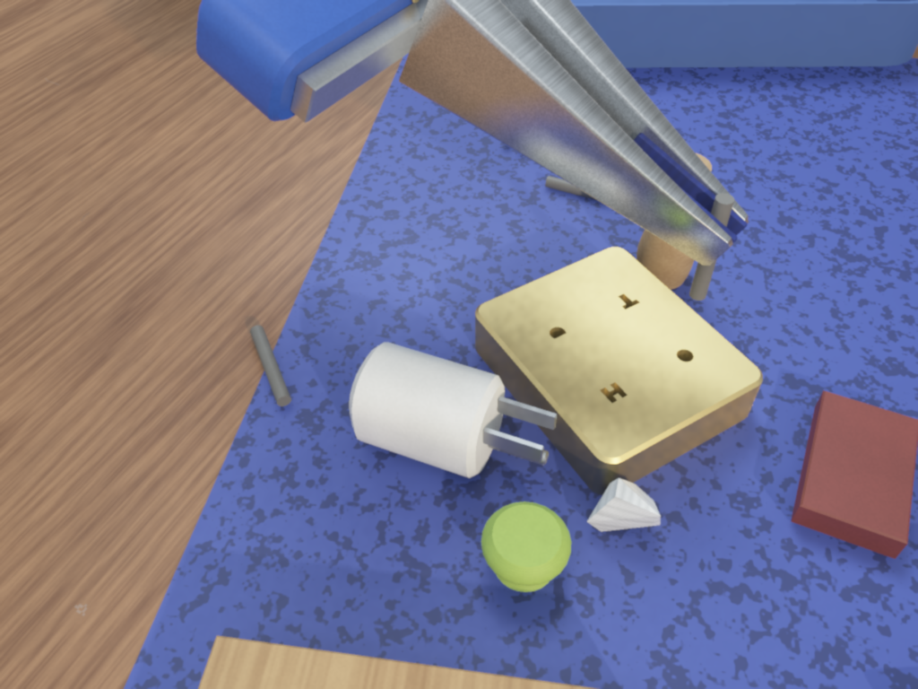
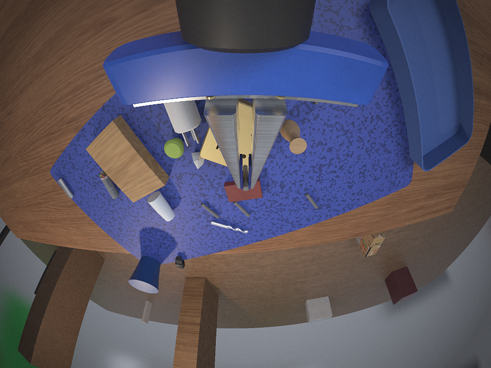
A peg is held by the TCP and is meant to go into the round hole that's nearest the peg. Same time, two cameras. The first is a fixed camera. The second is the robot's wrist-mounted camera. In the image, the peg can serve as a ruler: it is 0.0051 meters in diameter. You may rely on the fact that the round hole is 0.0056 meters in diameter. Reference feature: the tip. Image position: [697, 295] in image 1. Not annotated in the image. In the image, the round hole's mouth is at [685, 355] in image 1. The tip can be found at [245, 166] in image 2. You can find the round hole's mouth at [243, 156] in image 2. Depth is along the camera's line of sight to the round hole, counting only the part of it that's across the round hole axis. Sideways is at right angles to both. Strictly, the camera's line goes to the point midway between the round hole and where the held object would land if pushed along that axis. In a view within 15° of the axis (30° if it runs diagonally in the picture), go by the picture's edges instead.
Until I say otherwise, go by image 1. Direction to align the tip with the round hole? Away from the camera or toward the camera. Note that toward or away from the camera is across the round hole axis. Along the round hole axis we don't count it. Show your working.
Image 1: tip at [697, 295], round hole at [685, 355]
Image 2: tip at [245, 166], round hole at [243, 156]
Let g be the gap along the axis, d the offset away from image 1's camera, and s the offset to the right in image 1
s ≈ -1.6 mm
In image 1 it looks 19.1 mm out along the axis: 0.69 g + 0.73 d = 19.1
In image 2 it looks 1.7 mm across the axis (right is positive): 0.97 d + 0.24 s = 1.7
Solving: g = 25.4 mm, d = 2.1 mm
Final answer: Toward
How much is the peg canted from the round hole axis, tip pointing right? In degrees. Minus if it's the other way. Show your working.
Tip at [697, 295]
30 mm back along its center line: [719, 218]
If it were straight, that would be at [719, 218]
The difference has a component of 0.5 px left
At about 3.67 px/mm, that's 0.5 / 3.67 = 0.1 mm
Its tail end leans asin(0.1 / 30) = 0° that way
Final answer: 0
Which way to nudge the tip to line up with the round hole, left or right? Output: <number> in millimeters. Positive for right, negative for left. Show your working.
Tip at [697, 295], round hole at [685, 355]
Gap along the axis ≈ 25.5 mm
Pushed straight in, it lands at [681, 349]
Its miss has a component of 4.9 px left
Scale that way ≈ 3.11 px/mm
Offset = 4.9 / 3.11 = 1.6 mm
Final answer: 1.6
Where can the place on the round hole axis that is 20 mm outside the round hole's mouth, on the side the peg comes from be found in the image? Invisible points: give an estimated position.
[697, 313]
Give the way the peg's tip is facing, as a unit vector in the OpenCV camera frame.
[0.02, 0.68, 0.74]
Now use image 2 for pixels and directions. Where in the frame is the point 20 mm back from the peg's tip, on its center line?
[245, 177]
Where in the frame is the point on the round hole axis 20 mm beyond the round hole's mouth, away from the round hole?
[243, 165]
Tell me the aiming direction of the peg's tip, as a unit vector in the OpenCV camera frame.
[-0.01, -0.61, 0.79]
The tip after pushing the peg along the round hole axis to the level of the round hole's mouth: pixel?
[245, 154]
